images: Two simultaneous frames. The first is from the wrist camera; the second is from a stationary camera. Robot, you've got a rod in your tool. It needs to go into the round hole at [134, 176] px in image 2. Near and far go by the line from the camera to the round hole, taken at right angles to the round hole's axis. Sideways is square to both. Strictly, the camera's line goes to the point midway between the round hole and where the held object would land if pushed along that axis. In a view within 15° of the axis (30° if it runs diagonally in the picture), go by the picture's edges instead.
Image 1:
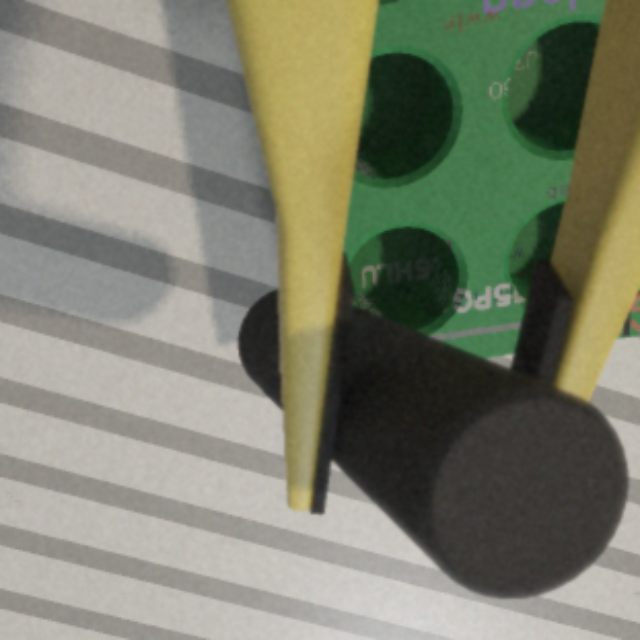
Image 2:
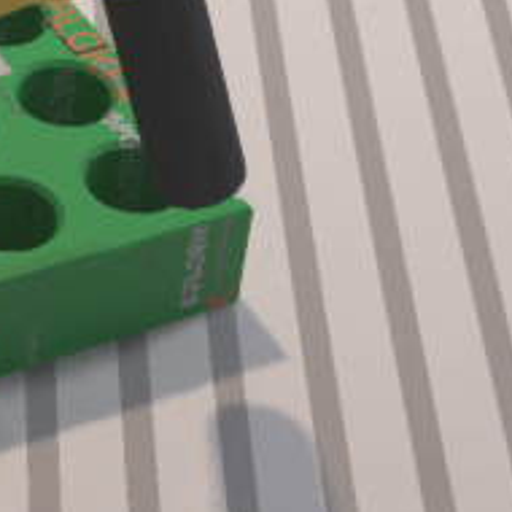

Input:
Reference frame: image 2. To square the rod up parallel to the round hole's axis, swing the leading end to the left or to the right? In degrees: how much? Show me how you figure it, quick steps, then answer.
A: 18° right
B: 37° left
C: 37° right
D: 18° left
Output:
Leading end at [200, 181]
30 mm back along its center line: [164, 40]
If it were straight, that would be at [222, 39]
The difference has a component of 57.7 px to the left
At about 6.28 px/mm, that's 57.7 / 6.28 = 9.2 mm
Its back end leans asin(9.2 / 30) = 18° that way, so its leading end points to the right
Answer: D
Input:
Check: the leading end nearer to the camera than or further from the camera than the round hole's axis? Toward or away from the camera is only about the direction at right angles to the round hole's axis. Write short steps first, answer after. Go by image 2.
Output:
Image 2: leading end at [200, 181], round hole at [134, 176]
Image 1: leading end at [291, 341], round hole at [403, 284]
Let g be the gap along the axis, d the offset away from image 2's camera, and s the offset to the right in image 2
s ≈ 11.2 mm
In image 2 it looks 0.8 mm out along the axis: 0.77 g + 0.64 d - 0.01 s = 0.8
In image 1 it looks -17.5 mm across the axis (right is positive): 0.56 d - 0.83 s = -17.5
Solving: g = 13.4 mm, d = -14.6 mm
Answer: Nearer
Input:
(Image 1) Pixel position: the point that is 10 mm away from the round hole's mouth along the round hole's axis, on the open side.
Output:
[415, 310]
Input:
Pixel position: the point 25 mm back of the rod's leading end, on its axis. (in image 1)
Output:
[337, 371]
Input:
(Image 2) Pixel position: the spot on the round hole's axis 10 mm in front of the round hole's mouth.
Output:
[140, 132]
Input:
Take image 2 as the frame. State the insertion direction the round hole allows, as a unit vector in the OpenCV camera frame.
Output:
[-0.04, 0.82, 0.57]
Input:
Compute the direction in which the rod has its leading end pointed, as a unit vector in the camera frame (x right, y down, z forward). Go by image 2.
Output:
[0.27, 0.81, 0.52]
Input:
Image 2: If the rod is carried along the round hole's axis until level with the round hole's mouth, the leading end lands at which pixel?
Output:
[191, 241]
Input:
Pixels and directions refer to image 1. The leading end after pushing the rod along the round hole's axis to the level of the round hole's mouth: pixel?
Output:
[283, 304]
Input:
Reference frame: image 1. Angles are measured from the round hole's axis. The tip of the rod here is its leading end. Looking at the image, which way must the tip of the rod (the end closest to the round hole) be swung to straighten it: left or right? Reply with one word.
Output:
right
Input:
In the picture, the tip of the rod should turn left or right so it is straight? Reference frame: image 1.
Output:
right
